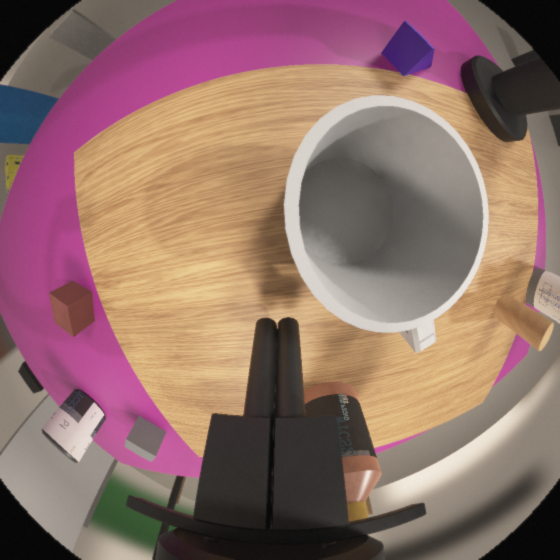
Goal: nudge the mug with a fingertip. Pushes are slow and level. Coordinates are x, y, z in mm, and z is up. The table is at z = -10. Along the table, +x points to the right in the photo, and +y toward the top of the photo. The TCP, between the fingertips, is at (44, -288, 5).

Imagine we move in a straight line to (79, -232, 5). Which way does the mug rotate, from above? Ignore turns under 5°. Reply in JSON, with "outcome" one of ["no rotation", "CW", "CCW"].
{"outcome": "no rotation"}
